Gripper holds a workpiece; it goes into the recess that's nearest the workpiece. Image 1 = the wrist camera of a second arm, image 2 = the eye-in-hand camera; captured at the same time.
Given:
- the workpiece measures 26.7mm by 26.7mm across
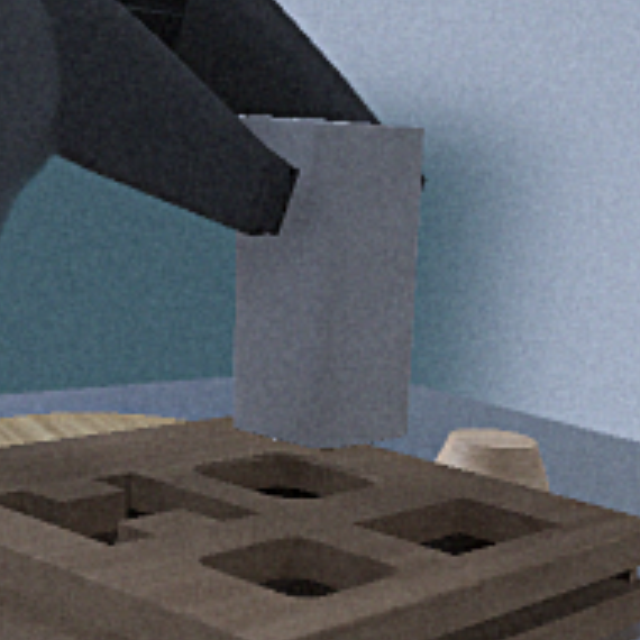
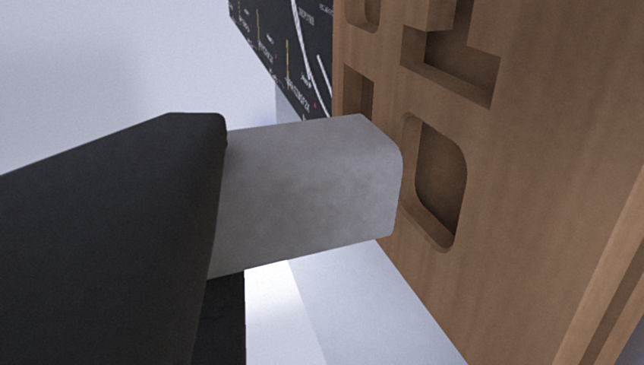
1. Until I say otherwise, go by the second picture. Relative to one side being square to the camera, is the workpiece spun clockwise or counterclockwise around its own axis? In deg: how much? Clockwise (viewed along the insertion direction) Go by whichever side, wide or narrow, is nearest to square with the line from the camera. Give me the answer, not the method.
clockwise, 35°

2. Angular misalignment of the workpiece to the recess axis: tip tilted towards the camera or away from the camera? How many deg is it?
away, 2°

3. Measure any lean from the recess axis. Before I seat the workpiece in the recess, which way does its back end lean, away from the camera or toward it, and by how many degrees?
Toward the camera, by 2 degrees.

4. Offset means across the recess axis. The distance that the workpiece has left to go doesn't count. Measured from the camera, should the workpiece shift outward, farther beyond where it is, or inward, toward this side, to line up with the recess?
Inward
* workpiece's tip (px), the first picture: x=320, y=430
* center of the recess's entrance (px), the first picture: x=289, y=474
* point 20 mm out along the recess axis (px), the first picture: x=294, y=374
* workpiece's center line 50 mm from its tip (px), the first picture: x=330, y=157
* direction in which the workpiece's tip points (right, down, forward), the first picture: [-0.07, 0.94, 0.35]
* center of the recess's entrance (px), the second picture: x=423, y=181
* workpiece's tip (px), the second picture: x=372, y=173
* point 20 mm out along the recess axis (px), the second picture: x=351, y=195
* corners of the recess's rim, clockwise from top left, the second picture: x=401, y=109, x=468, y=155, x=447, y=259, x=391, y=199
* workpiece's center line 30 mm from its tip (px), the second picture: x=261, y=194
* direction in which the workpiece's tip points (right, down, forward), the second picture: [0.93, -0.17, 0.32]
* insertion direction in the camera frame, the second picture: [0.94, -0.17, 0.29]
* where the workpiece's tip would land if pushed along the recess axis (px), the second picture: x=407, y=167
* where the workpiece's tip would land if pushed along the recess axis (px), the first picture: x=317, y=483
